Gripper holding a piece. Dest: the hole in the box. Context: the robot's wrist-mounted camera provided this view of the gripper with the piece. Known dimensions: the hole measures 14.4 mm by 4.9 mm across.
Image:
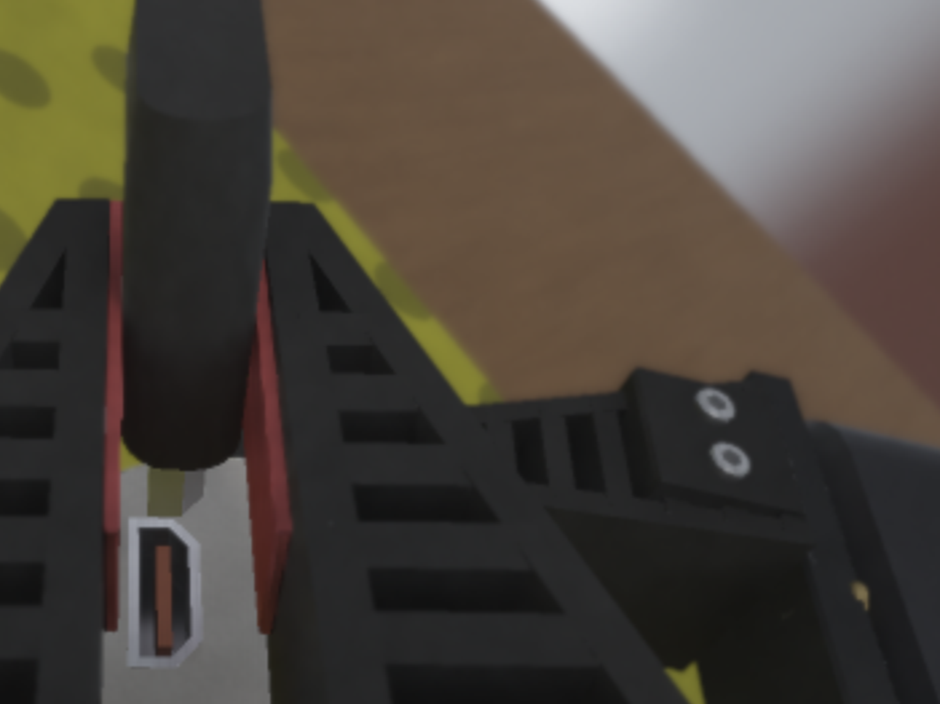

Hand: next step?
It's lined up and straight, so slide it straight in.
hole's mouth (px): [164, 589]
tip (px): [173, 449]
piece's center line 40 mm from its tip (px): [201, 35]
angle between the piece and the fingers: 90°
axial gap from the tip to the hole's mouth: 21 mm
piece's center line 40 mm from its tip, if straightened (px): [201, 35]
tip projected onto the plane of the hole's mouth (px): [164, 589]
